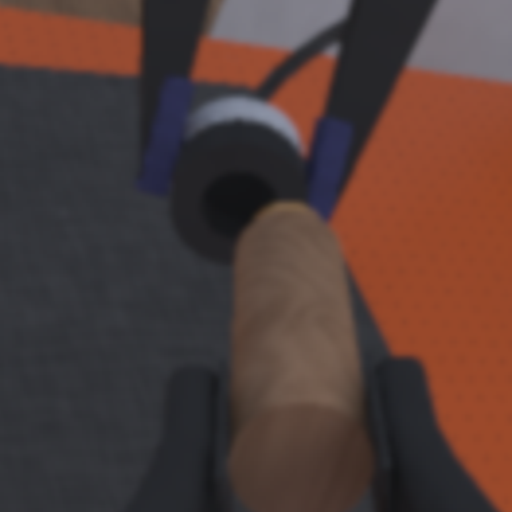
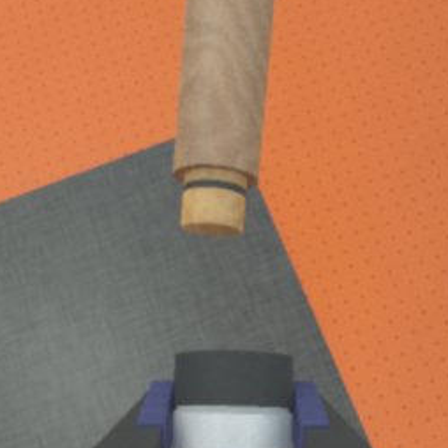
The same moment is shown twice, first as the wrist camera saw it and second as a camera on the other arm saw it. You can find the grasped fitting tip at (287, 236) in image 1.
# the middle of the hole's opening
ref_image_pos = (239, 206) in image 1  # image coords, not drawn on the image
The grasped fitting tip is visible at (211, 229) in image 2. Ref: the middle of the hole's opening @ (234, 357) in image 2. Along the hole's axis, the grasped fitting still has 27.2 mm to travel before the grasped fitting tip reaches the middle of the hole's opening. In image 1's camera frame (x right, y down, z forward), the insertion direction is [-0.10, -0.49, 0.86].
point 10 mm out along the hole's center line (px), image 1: (240, 229)
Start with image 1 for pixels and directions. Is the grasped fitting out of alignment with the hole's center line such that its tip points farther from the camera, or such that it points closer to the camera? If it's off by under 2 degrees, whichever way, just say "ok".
farther
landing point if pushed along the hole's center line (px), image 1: (281, 171)
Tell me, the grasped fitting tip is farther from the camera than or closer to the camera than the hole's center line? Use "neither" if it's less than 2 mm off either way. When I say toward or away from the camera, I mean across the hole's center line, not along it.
closer
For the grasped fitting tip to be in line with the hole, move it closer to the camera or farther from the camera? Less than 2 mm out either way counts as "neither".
farther
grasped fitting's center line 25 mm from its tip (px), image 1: (291, 291)
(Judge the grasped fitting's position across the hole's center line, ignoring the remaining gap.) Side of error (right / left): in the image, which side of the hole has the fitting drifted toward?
Right
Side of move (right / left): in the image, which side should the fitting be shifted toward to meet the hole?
Left
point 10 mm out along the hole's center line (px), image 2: (235, 315)
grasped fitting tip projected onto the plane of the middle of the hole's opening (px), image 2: (208, 351)
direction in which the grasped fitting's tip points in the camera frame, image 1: [-0.07, -0.38, 0.92]
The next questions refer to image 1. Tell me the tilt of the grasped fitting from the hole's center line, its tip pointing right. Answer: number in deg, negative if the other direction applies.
1
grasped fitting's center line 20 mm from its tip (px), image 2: (219, 136)
